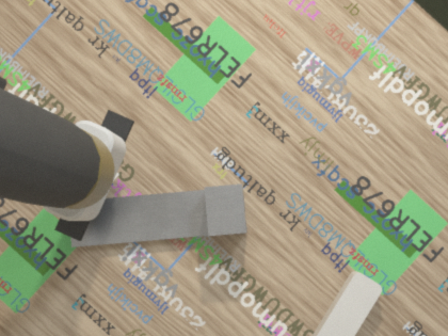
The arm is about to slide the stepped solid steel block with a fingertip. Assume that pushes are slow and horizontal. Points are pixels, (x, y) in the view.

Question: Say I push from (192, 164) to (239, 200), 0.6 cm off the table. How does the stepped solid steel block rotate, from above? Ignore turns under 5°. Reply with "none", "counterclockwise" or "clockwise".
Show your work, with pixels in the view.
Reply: In the view, it goes mostly right.
The center of mass is at (186, 214).
The push's line passes above the center of mass.
Pushing right, above the center of mass, turns it clockwise.
Answer: clockwise
